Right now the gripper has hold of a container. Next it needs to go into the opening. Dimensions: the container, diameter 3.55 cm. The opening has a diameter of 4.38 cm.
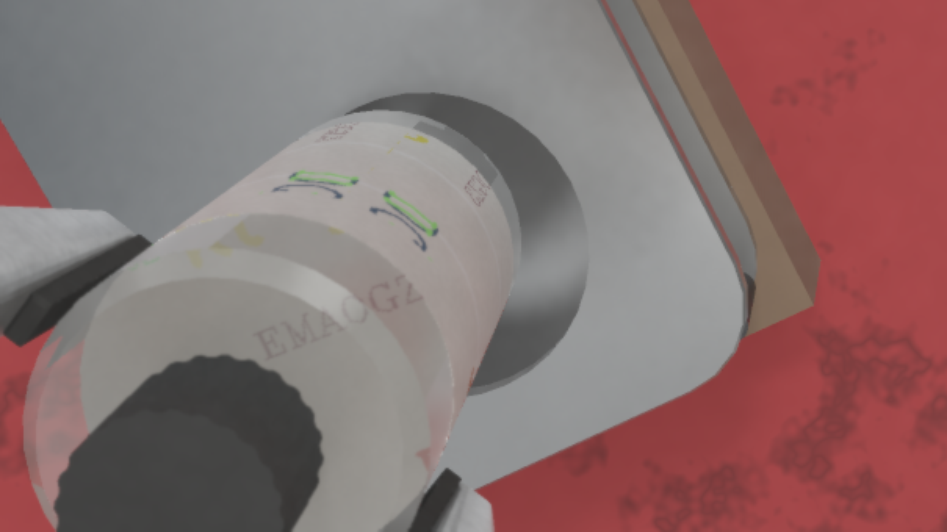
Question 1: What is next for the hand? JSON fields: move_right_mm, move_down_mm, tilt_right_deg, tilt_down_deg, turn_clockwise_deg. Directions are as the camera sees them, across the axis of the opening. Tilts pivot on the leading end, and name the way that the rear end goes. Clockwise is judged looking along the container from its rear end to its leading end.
{"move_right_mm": 4.3, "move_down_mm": 2.8, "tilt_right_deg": -6, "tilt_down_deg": 0, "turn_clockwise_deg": 0}
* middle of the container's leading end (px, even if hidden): (391, 236)
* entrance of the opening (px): (431, 248)
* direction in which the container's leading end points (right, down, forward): [-0.04, -0.18, 0.98]
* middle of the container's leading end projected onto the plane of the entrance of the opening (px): (399, 228)
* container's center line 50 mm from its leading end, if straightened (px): (231, 372)
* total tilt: 6°
